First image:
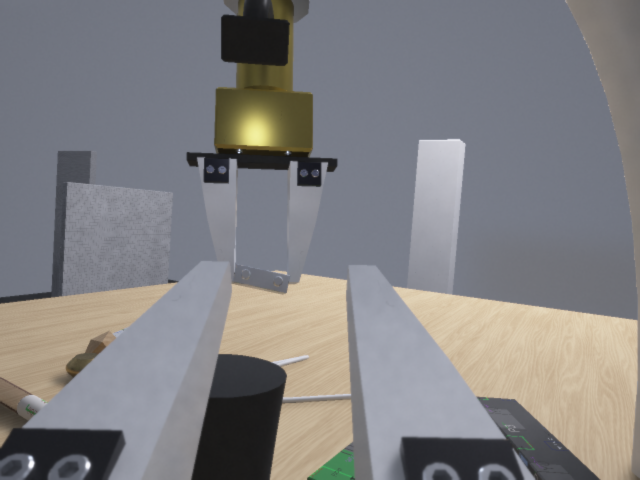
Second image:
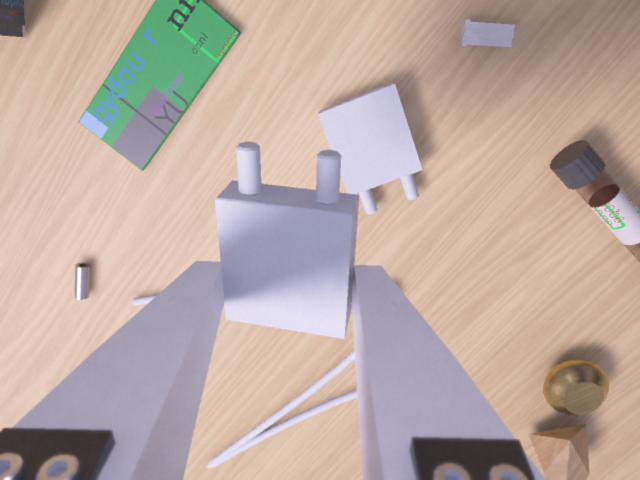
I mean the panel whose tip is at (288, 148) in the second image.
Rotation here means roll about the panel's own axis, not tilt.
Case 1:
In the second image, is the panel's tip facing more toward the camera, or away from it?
toward
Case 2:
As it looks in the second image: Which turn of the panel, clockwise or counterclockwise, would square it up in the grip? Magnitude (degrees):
12° counterclockwise
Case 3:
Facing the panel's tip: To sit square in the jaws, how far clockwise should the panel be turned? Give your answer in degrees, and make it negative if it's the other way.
-12
